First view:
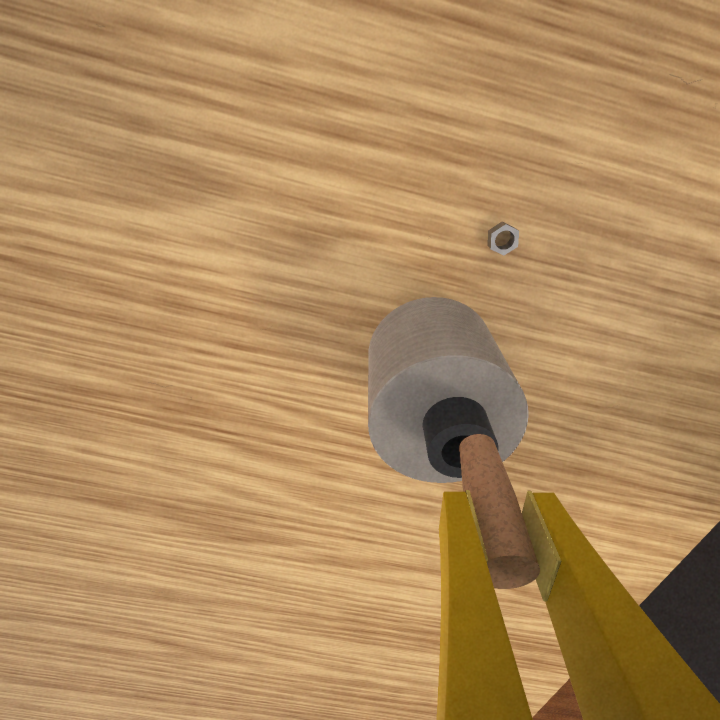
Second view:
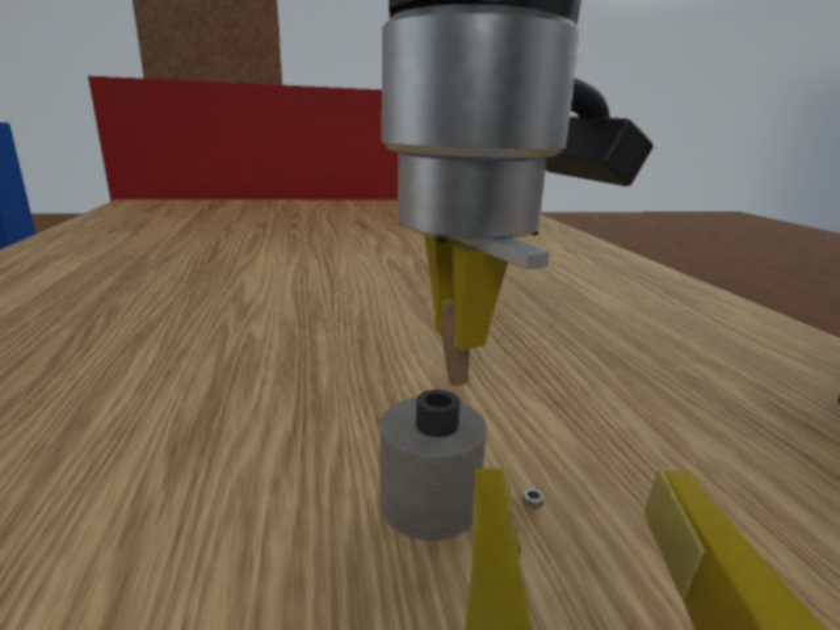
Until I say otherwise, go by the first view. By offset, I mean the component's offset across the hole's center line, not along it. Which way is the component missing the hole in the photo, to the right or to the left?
It's missing it to the right.
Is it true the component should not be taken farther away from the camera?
No
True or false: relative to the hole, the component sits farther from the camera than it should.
False
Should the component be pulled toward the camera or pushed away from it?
pushed
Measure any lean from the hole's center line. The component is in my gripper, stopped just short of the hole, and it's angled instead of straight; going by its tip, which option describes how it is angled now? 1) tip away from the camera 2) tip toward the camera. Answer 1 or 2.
2
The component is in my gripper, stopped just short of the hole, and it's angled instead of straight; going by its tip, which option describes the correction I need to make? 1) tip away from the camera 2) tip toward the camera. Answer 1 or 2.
1
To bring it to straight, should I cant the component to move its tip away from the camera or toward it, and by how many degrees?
Tip away from the camera, 5°
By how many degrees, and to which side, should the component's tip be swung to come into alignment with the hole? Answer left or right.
3 degrees, left
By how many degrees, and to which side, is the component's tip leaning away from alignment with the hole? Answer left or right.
3 degrees, right
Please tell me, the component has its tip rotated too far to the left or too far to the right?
Too far to the right.
